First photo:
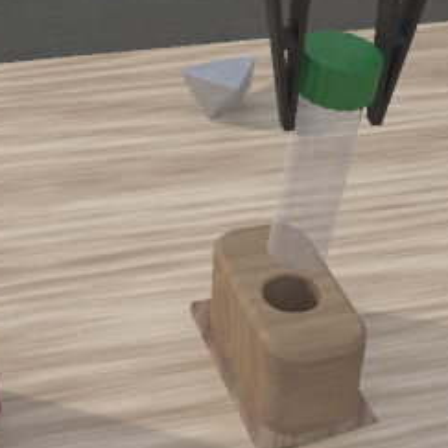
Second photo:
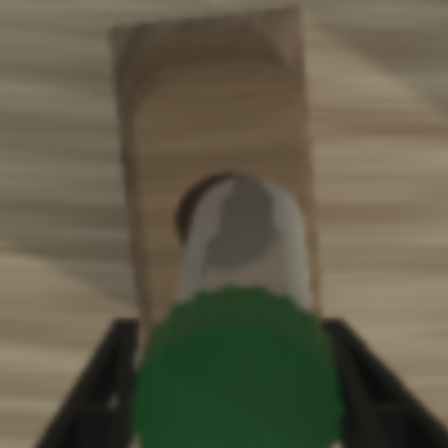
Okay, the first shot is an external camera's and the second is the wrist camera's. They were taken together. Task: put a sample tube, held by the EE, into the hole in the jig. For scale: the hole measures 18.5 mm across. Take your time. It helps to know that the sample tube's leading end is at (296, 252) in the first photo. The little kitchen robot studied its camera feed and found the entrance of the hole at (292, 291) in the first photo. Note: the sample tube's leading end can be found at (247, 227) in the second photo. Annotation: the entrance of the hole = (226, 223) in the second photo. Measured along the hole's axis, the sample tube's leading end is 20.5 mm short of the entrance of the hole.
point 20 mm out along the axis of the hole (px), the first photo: (297, 240)
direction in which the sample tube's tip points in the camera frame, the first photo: [-0.22, 0.78, 0.59]
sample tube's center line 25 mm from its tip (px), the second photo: (244, 280)
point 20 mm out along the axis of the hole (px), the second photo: (233, 264)
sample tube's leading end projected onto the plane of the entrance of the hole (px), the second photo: (239, 187)
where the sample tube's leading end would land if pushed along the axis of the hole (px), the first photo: (291, 306)
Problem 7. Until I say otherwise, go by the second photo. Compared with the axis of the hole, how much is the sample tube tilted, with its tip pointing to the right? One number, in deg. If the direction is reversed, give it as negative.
4
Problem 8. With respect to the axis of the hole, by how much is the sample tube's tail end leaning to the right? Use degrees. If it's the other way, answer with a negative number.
-4
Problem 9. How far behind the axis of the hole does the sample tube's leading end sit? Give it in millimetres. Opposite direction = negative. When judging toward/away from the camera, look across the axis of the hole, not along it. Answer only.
-6.3
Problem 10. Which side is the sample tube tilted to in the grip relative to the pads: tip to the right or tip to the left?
right
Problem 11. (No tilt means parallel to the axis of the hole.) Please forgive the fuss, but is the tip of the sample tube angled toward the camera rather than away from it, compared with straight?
No
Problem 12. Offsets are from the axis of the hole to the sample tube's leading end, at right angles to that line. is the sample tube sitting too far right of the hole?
yes
